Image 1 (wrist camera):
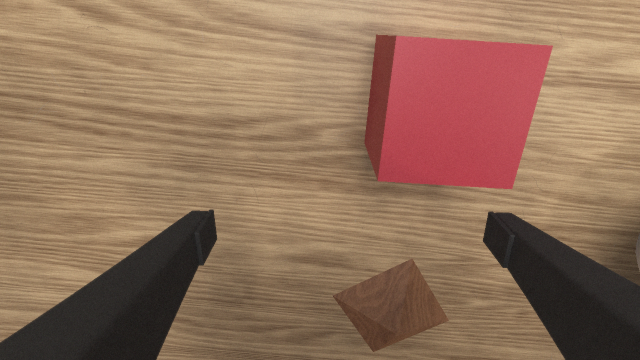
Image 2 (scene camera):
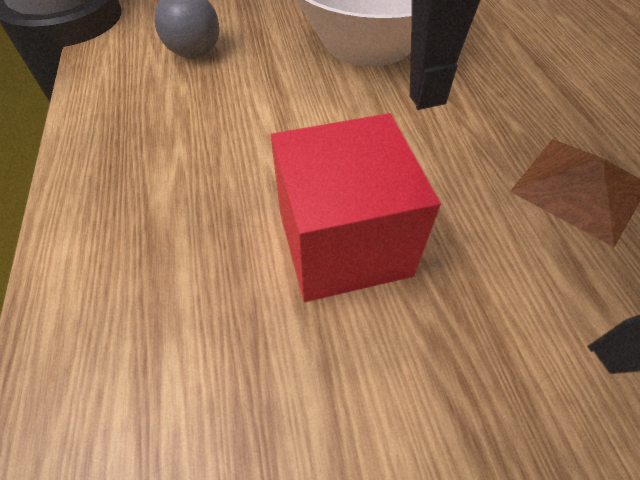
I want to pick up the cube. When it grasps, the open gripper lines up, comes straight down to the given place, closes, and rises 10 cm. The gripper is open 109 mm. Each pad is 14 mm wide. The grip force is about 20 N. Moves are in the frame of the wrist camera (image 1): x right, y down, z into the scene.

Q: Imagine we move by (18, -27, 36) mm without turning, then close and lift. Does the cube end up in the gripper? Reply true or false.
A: false

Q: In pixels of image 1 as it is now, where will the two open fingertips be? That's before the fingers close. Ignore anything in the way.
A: (272, 162) and (489, 163)

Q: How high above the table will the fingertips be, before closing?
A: 21 mm

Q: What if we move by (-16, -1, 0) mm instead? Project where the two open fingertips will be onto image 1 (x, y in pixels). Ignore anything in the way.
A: (176, 223) and (445, 224)

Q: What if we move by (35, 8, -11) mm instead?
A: (300, 250) and (593, 252)

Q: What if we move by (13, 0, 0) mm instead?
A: (247, 224) and (516, 226)

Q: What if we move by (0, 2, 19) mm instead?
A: (227, 223) and (466, 225)

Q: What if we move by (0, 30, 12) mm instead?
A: (223, 289) and (472, 291)

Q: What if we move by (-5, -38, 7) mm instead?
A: (209, 132) and (466, 133)

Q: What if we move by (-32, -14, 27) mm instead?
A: (165, 188) and (392, 189)

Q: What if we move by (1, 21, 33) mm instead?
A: (237, 257) and (457, 259)
